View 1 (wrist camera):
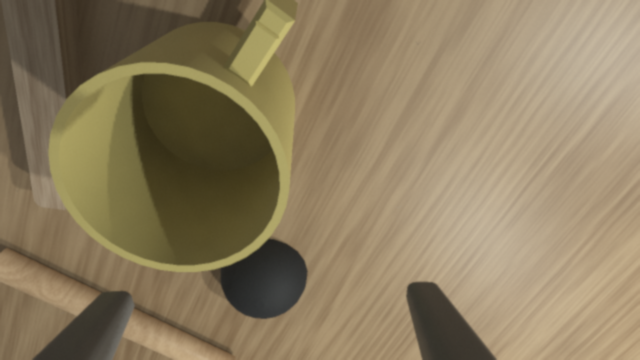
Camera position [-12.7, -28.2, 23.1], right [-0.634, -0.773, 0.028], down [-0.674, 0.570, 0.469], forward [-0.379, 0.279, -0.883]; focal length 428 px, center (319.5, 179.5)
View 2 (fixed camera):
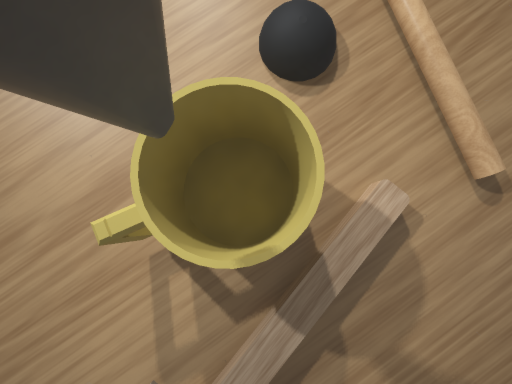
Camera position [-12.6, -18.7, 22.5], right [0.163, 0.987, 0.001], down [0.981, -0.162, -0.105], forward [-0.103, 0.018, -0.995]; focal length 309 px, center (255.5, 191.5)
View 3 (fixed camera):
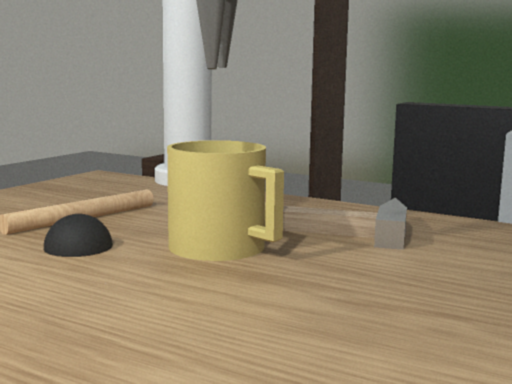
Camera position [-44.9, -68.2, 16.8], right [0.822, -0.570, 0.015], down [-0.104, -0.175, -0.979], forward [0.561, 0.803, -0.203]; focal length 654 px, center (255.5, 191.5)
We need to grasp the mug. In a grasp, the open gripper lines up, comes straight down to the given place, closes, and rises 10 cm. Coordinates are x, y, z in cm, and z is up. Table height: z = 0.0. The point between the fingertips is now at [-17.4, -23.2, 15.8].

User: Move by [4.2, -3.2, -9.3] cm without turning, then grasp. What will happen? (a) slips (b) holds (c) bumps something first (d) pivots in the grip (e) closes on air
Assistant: a

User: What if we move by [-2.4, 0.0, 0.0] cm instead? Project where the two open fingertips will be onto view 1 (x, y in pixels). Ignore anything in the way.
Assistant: [213, 357] and [461, 349]
